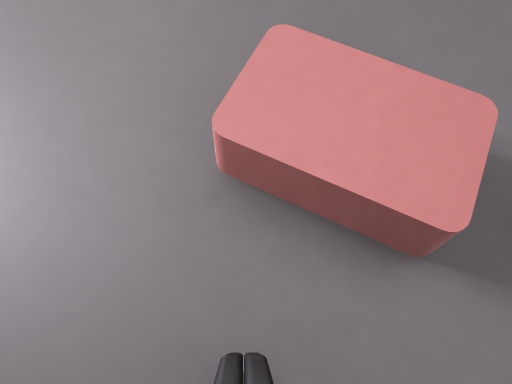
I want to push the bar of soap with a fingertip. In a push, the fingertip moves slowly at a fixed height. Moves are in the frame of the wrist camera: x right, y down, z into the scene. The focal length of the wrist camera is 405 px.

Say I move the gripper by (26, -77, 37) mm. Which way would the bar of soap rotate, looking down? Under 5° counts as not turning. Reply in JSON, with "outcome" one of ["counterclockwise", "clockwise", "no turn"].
{"outcome": "clockwise"}

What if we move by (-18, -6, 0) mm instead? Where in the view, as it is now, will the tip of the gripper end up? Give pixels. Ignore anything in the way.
(179, 343)
